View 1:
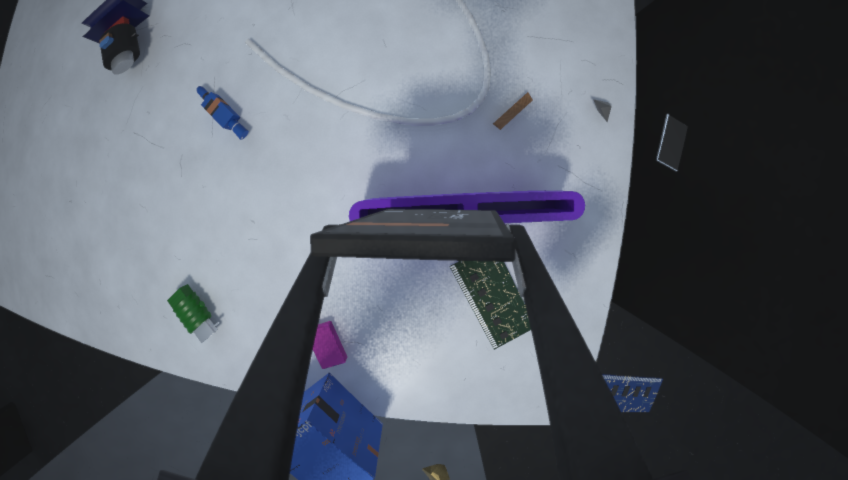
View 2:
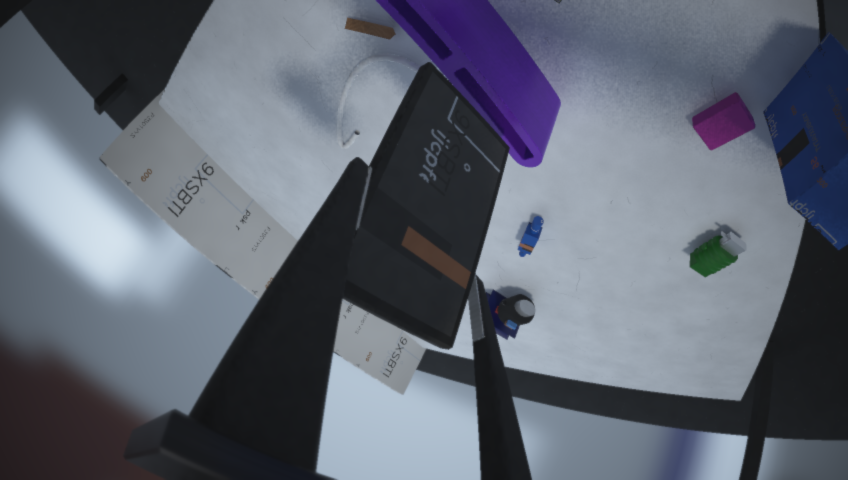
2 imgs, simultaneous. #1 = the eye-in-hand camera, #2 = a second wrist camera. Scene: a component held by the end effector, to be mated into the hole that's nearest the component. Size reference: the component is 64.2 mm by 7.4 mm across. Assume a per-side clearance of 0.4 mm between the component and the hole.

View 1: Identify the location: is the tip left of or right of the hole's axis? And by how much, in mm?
17 mm right
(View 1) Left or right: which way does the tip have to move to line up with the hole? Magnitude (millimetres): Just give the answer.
17 mm left
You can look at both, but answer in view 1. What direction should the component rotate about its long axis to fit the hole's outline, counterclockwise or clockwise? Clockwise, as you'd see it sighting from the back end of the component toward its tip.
counterclockwise
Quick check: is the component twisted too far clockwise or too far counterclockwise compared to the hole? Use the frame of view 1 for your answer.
clockwise
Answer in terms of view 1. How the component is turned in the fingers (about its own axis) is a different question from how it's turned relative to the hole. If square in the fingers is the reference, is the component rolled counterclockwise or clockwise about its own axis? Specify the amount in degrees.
0 degrees
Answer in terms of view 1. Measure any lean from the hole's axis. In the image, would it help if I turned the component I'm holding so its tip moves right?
No
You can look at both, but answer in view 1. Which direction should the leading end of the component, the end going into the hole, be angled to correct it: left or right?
left
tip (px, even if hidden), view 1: [440, 215]
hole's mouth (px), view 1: [411, 212]
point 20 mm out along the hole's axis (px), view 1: [410, 215]
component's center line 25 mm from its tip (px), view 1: [436, 220]
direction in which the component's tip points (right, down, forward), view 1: [0.13, -0.15, 0.98]
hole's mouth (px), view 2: [496, 116]
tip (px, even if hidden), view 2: [468, 107]
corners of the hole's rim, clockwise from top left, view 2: [453, 73], [464, 66], [534, 157], [522, 160]
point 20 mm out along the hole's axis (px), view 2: [484, 139]
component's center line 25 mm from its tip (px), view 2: [455, 144]
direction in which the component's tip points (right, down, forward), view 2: [0.31, -0.87, 0.39]
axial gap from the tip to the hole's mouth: 15 mm
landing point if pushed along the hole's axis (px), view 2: [479, 91]
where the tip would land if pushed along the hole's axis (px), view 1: [439, 214]
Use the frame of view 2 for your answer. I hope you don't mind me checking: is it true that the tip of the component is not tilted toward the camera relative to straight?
No
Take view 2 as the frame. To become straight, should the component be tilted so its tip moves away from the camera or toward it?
It should be tilted so its tip moves away from the camera.
